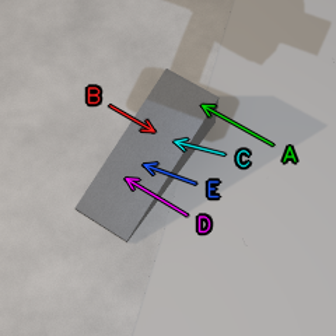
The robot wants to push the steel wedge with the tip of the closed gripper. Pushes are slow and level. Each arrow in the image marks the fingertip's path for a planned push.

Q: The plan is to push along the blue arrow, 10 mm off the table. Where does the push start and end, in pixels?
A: From (195, 183) to (144, 165)

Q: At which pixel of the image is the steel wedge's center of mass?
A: (159, 140)

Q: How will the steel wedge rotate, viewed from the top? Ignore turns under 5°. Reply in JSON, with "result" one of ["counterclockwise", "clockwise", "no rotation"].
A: {"result": "clockwise"}
